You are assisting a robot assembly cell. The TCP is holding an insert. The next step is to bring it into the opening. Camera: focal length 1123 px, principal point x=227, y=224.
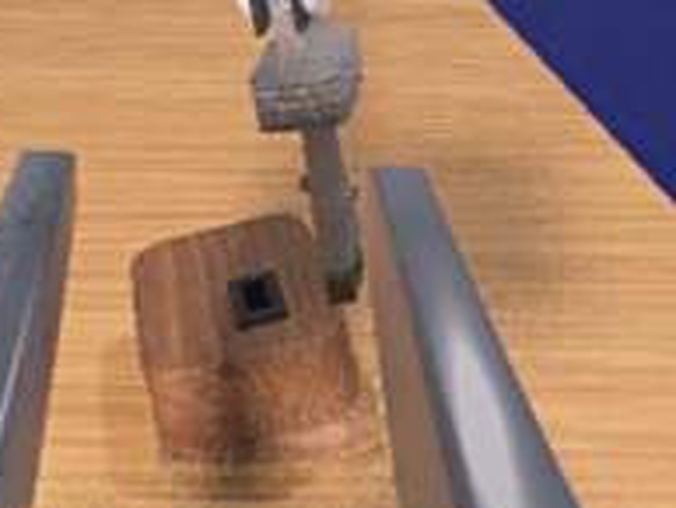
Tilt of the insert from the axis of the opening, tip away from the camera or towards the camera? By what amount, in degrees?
0°

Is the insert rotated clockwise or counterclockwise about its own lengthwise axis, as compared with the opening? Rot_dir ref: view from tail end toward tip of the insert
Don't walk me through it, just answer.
Clockwise

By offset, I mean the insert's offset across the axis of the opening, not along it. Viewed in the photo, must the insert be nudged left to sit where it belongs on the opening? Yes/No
Yes

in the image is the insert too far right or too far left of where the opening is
too far right

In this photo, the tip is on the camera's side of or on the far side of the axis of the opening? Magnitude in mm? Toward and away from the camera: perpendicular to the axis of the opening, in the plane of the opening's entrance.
Camera's side, 27.7 mm
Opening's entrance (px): x=255, y=294
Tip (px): x=347, y=287
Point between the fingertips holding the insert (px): x=293, y=12
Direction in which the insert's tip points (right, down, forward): [0.21, 0.86, 0.46]
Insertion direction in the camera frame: [0.21, 0.86, 0.46]
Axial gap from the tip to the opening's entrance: 14.0 mm
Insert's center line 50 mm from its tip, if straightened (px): x=306, y=66
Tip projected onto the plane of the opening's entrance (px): x=357, y=341
